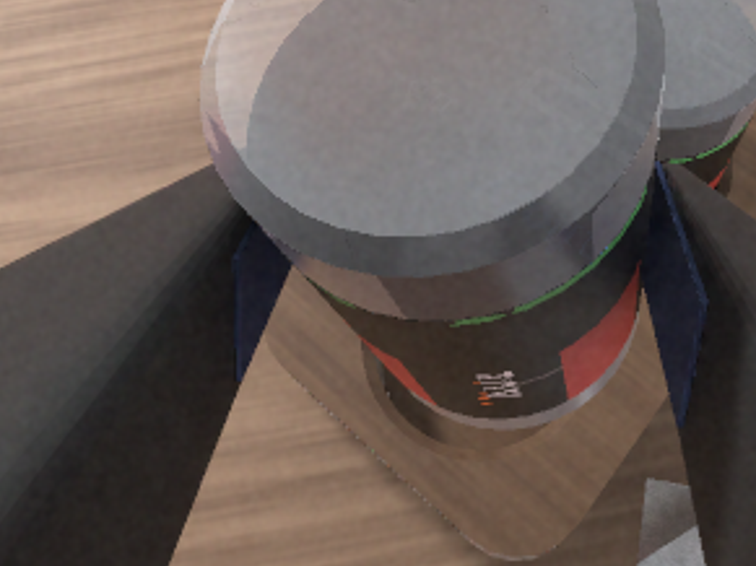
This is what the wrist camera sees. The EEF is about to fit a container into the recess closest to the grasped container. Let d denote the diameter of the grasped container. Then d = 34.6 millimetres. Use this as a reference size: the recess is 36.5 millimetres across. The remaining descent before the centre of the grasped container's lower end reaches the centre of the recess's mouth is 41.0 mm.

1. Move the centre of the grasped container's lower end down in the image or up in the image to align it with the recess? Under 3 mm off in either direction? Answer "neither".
Up

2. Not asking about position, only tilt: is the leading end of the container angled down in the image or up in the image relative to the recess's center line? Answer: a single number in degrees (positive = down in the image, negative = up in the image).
1

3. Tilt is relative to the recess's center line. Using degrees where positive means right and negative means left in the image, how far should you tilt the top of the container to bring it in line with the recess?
6°

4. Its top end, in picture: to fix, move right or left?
right

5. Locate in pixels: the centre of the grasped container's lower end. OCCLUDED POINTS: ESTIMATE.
(504, 292)

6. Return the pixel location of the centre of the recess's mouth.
(478, 335)

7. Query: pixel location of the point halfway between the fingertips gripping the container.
(475, 195)

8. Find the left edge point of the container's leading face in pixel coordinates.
(389, 297)

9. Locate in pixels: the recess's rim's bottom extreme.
(480, 448)

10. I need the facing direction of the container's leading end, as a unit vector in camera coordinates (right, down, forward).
[0.15, 0.49, 0.86]

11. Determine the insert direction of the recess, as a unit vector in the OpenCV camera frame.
[0.05, 0.48, 0.87]

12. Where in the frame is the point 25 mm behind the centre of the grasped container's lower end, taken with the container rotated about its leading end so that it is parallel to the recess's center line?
(505, 225)

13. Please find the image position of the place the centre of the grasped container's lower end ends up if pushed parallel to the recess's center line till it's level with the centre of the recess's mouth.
(503, 361)

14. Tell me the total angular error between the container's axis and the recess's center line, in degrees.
6
